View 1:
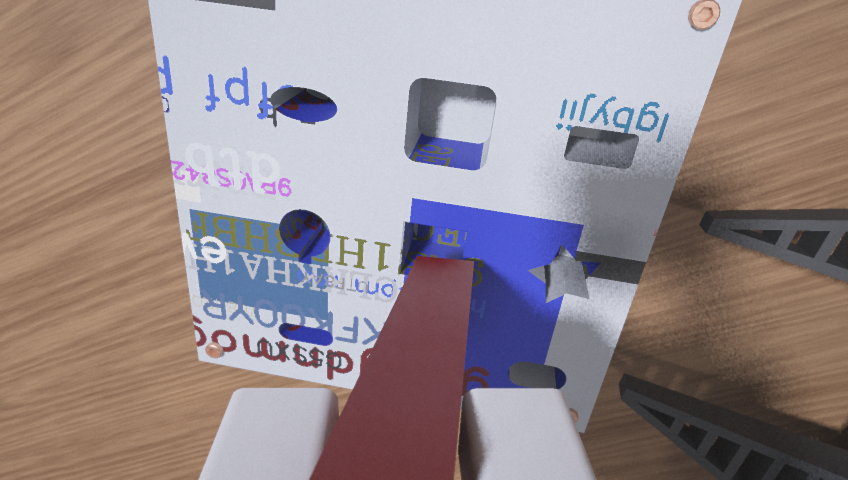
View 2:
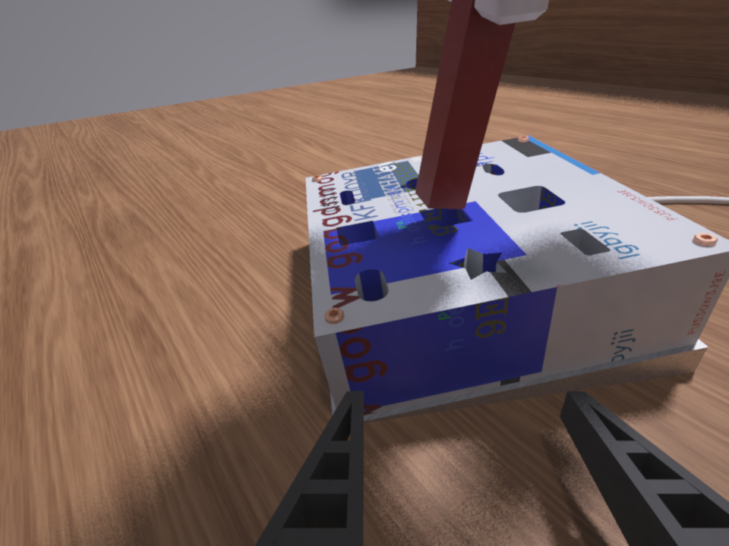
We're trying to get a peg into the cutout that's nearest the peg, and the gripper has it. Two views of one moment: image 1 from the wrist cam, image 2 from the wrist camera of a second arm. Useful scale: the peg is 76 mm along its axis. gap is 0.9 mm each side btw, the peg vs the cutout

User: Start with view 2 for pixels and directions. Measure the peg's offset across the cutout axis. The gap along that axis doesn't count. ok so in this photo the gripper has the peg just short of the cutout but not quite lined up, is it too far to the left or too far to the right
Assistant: too far to the left
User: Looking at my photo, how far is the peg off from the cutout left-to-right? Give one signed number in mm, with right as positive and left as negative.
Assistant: -1.5 mm
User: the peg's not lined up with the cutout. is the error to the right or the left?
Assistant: to the left
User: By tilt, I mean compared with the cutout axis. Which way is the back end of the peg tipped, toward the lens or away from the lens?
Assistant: Away from the lens
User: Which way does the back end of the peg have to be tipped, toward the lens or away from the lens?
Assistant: Toward the lens
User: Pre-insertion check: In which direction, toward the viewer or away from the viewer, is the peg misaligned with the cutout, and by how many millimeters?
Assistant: Toward the viewer, 4.6 mm
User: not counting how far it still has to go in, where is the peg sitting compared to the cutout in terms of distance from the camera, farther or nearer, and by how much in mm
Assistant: nearer, 4.6 mm
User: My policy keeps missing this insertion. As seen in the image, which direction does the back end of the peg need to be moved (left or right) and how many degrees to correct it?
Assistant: Left, 13.9 degrees
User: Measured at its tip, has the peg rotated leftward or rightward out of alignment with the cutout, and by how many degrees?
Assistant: Leftward, 13.9°
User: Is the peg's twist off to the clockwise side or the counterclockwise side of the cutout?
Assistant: counterclockwise
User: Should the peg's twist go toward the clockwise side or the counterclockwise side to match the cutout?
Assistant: clockwise
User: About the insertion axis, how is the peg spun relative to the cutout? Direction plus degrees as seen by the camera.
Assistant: CCW 4.0°
